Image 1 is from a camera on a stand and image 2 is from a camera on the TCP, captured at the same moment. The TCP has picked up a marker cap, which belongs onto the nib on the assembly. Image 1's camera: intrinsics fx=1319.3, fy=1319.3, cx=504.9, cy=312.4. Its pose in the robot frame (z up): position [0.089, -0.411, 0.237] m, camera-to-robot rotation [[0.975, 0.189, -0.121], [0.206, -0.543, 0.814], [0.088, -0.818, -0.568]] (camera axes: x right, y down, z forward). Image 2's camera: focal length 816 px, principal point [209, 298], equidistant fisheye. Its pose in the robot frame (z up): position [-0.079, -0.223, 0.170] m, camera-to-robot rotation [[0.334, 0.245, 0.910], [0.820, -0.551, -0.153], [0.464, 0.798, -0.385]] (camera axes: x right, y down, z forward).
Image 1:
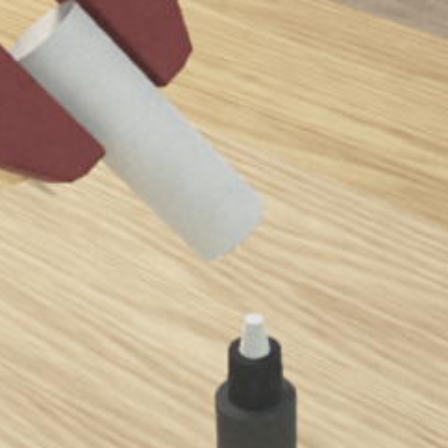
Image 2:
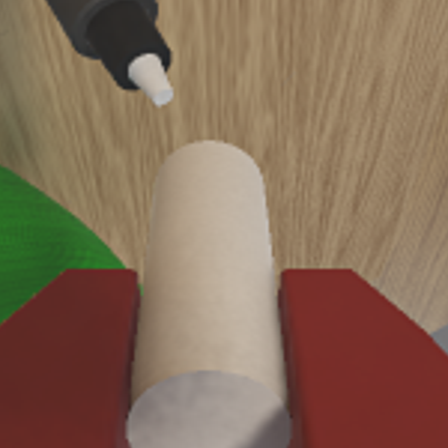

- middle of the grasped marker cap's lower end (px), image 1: [233, 230]
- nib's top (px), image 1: [254, 318]
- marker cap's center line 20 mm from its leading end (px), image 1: [150, 146]
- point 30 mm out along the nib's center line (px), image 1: [250, 170]
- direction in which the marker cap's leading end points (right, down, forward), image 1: [0.55, 0.64, 0.53]
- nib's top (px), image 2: [163, 97]
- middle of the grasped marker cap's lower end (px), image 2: [209, 189]
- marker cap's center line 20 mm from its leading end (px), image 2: [209, 274]
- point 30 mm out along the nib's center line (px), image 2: [266, 257]
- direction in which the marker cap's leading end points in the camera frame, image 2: [0.00, -0.58, 0.81]
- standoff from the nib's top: 18.6 mm
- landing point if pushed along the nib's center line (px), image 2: [148, 93]
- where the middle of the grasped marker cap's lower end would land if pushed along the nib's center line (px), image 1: [236, 319]

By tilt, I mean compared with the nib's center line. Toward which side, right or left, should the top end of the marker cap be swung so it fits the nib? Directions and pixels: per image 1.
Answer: right

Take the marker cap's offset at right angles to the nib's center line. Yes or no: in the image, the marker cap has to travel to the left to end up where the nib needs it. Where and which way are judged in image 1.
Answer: No

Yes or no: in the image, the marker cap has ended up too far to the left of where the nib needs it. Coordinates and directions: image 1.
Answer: Yes

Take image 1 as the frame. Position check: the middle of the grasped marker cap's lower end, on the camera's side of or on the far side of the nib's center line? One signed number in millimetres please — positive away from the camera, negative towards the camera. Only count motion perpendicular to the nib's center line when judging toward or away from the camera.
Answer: -0.2
